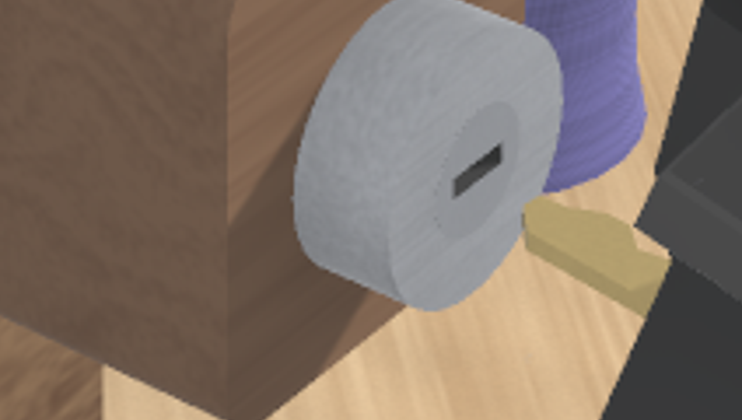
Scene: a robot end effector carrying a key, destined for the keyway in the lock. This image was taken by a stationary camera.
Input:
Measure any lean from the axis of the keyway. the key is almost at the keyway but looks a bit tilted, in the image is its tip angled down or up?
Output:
its tip is angled up.
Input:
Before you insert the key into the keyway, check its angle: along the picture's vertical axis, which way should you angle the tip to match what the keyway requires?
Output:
Down
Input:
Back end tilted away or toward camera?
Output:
toward
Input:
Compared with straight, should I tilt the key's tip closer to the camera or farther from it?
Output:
Closer to the camera.
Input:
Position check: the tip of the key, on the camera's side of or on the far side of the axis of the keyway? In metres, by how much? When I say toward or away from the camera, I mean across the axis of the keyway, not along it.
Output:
Camera's side, 0.0016 m
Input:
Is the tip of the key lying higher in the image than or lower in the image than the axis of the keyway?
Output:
Lower
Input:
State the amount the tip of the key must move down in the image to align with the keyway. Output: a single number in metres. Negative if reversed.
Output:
-0.0015
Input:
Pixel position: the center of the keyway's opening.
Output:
(478, 170)
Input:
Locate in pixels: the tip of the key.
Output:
(530, 209)
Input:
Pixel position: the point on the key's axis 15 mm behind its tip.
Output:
(652, 279)
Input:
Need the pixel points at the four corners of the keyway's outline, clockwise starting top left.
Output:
(453, 178), (503, 140), (502, 162), (452, 200)
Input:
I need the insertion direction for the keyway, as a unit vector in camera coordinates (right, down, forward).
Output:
[-0.83, -0.33, 0.45]
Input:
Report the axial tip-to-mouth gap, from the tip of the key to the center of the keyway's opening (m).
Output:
0.0075 m
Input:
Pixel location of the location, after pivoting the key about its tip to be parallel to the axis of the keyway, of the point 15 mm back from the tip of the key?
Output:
(666, 267)
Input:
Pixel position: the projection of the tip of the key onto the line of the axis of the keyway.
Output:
(544, 198)
